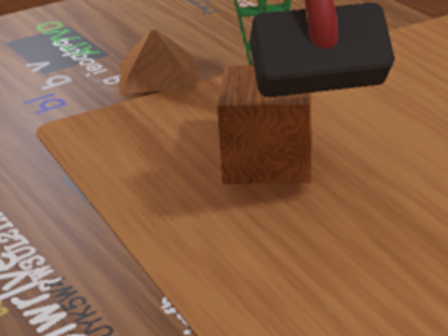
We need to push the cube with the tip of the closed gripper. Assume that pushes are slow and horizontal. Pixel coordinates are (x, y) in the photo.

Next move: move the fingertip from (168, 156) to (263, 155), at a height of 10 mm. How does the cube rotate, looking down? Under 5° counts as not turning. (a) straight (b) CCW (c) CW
b
